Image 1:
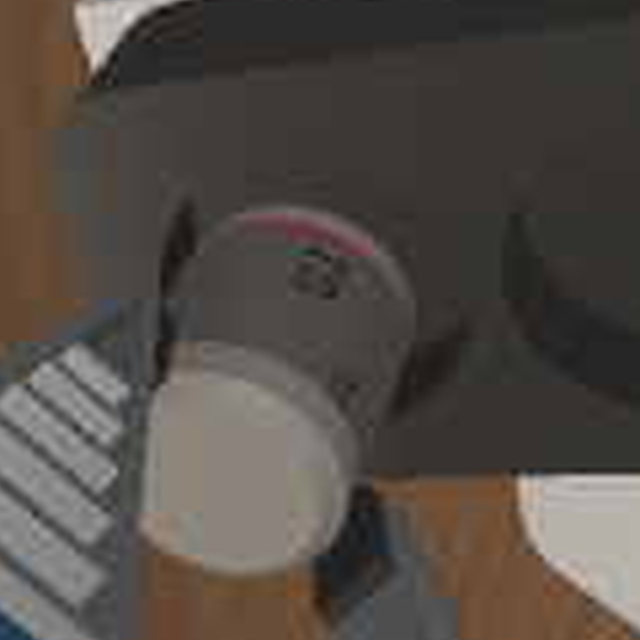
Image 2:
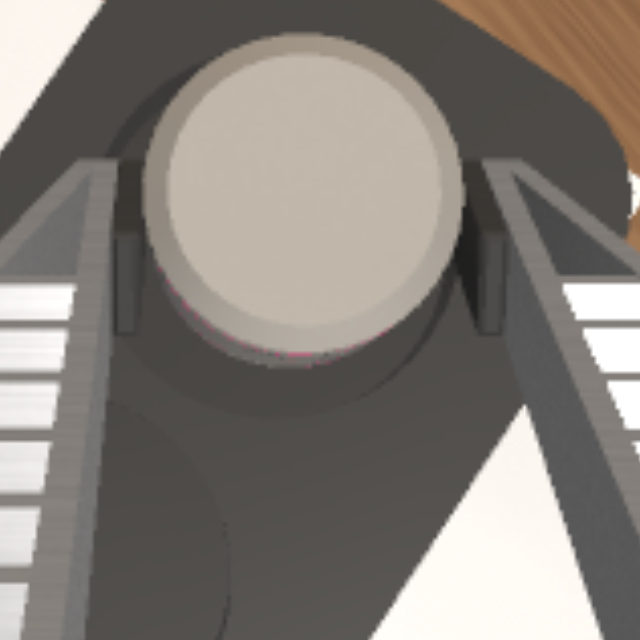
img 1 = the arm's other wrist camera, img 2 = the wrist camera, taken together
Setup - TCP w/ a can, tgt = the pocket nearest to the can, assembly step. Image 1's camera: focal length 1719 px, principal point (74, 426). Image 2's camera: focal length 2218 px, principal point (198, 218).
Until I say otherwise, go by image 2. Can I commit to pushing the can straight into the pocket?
Yes. It's lined up and straight, so slide it straight in.
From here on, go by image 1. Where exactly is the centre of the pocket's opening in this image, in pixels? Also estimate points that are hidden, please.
(310, 301)
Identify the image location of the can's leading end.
(302, 294)
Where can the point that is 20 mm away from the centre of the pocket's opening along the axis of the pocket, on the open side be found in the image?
(259, 412)
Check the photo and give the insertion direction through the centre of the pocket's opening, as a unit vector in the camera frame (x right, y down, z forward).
[0.35, -0.62, 0.70]
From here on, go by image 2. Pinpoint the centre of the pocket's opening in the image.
(274, 231)
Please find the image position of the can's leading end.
(287, 232)
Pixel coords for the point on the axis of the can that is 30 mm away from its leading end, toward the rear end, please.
(302, 193)
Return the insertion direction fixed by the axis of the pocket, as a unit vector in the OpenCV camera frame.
[0.00, 0.11, 0.99]
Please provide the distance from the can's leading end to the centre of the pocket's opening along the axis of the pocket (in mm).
0 mm
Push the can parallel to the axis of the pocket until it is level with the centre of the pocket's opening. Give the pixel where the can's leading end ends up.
(287, 232)
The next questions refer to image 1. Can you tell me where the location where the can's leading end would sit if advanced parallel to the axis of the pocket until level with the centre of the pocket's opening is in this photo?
(302, 294)
